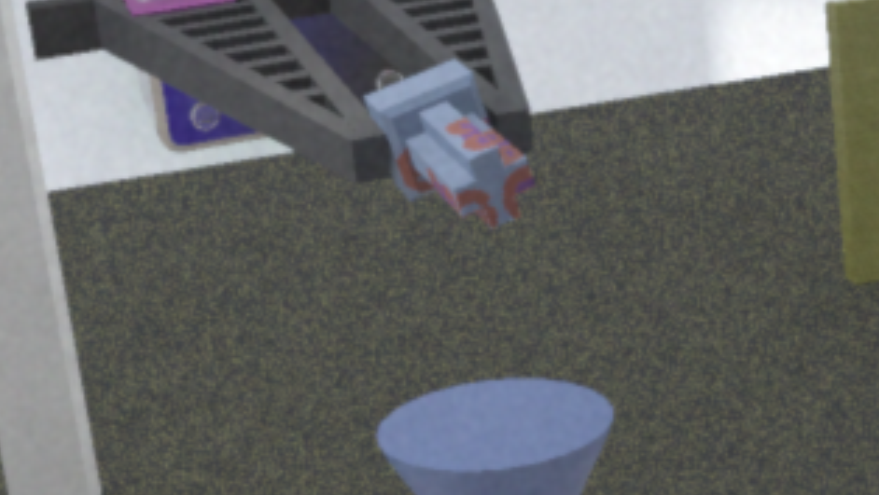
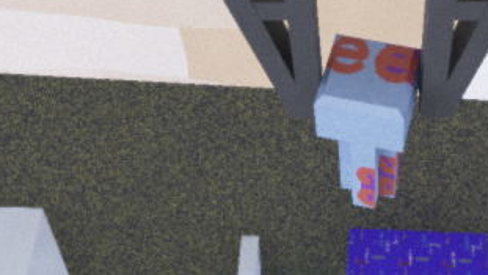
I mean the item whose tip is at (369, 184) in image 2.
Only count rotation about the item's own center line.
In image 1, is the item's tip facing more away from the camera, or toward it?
toward
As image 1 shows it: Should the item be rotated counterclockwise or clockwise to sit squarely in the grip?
clockwise
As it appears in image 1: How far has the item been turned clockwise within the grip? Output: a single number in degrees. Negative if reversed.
-13
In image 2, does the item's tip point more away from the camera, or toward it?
away
